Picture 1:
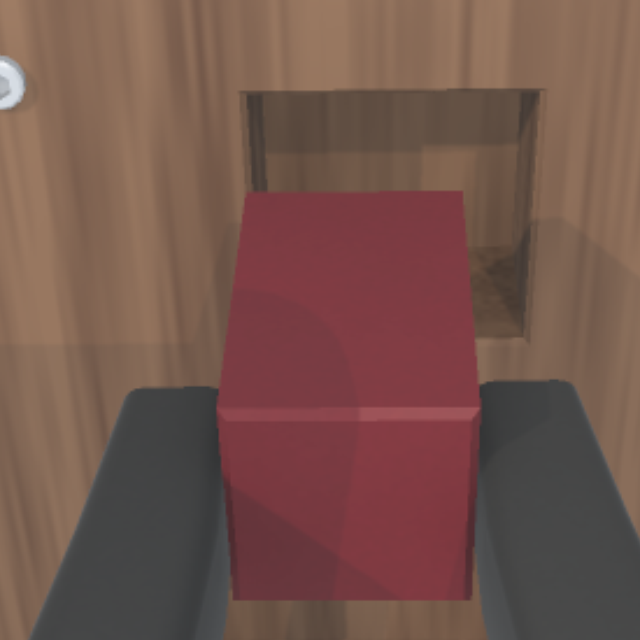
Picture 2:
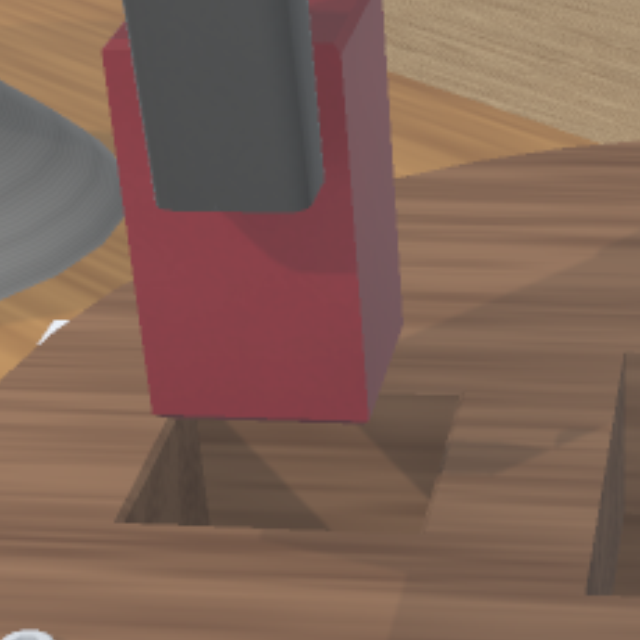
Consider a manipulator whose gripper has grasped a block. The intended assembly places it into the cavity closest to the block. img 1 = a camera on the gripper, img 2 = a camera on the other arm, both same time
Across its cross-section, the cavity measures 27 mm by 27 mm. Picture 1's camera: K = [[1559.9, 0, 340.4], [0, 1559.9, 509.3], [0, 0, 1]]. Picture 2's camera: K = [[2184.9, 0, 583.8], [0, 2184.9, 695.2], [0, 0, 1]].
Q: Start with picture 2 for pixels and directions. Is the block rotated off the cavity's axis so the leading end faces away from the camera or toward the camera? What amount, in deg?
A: 0°

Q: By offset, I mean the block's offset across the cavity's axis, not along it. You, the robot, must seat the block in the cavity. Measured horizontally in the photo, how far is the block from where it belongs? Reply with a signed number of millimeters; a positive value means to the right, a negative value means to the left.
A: -0.8 mm

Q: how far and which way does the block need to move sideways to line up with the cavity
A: 0.8 mm right

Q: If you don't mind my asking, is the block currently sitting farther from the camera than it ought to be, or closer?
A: closer

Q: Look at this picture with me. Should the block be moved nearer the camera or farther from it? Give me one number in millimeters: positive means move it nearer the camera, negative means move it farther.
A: -3.4 mm
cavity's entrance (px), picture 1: [392, 226]
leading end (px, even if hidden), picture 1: [355, 280]
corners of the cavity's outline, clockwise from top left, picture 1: [245, 97], [540, 94], [524, 341], [261, 342]
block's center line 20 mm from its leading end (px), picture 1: [352, 409]
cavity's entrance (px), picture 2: [298, 451]
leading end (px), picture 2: [282, 374]
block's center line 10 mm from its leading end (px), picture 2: [272, 272]
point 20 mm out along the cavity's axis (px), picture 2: [279, 254]
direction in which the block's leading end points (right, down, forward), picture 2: [0.01, 0.82, 0.58]
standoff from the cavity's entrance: 9.9 mm
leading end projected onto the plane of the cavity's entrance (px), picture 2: [292, 470]
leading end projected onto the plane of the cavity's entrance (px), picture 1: [356, 227]
